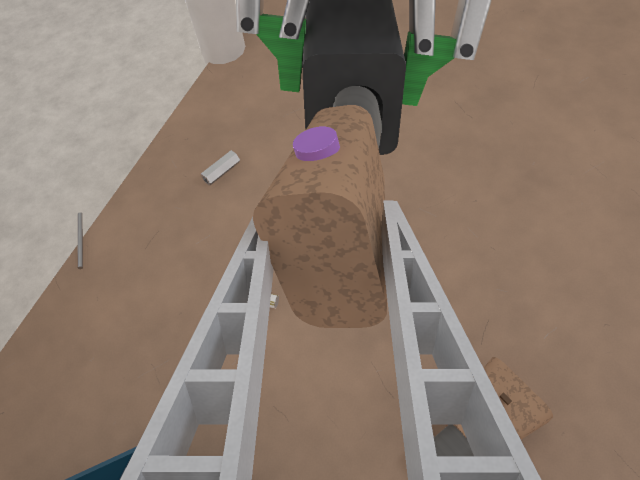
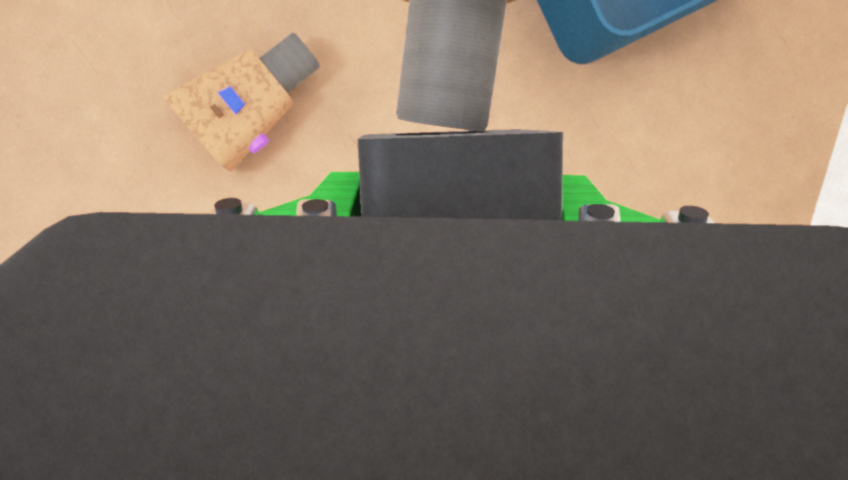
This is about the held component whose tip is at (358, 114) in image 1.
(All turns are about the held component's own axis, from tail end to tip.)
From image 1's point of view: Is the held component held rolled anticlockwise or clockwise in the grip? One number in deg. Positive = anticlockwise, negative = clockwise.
13.5
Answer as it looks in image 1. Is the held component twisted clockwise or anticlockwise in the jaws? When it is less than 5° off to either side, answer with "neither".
Anticlockwise
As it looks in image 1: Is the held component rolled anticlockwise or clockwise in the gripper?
Anticlockwise
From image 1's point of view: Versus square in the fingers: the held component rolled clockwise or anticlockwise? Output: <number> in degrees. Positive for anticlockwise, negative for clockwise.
13.5
